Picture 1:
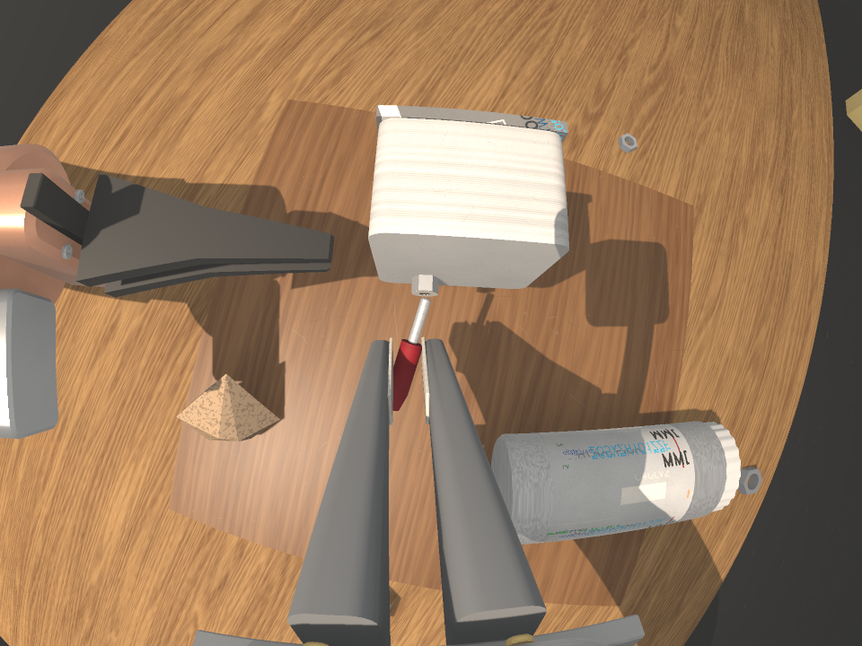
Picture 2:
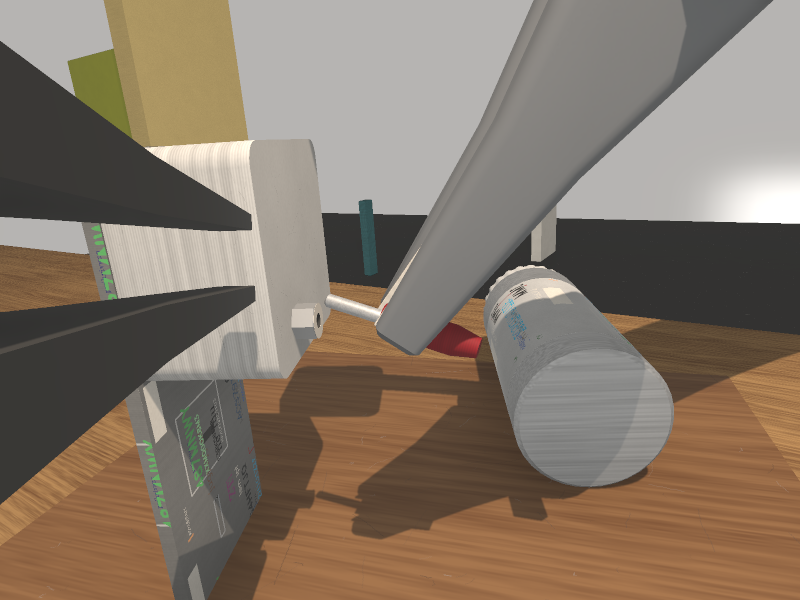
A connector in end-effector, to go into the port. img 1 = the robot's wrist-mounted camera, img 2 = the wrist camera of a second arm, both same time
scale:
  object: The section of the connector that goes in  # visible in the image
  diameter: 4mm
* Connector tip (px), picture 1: (426, 298)
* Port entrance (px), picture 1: (424, 293)
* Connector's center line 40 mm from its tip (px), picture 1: (396, 395)
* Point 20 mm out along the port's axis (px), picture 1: (422, 343)
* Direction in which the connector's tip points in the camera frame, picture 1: [0.30, -0.95, -0.10]
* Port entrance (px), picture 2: (318, 320)
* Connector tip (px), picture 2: (326, 299)
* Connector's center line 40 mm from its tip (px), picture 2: (458, 341)
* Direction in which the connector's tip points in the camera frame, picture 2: [-0.92, -0.28, 0.26]
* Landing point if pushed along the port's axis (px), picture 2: (316, 300)
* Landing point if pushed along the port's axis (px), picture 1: (426, 290)
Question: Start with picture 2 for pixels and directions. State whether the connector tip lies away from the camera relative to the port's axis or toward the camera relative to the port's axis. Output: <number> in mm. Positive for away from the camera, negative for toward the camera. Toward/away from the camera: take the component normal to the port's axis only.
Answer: -1.4
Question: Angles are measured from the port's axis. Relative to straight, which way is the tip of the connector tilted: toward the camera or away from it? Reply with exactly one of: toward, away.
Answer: away
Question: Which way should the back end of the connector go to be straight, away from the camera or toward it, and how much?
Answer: Away from the camera, 9.7 degrees.
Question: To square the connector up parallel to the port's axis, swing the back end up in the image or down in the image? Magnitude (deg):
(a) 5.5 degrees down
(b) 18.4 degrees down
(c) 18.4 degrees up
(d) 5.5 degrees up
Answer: c
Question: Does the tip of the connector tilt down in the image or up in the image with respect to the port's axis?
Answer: Up
